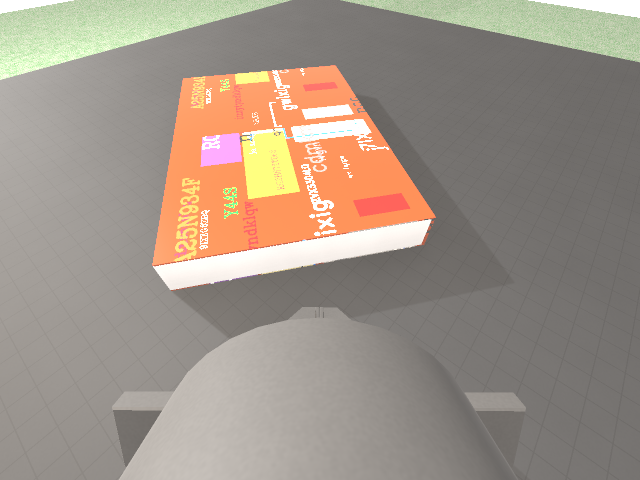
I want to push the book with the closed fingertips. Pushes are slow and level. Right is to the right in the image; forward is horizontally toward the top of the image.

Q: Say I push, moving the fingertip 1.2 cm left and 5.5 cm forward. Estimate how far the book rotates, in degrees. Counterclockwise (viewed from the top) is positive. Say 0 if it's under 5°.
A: 0
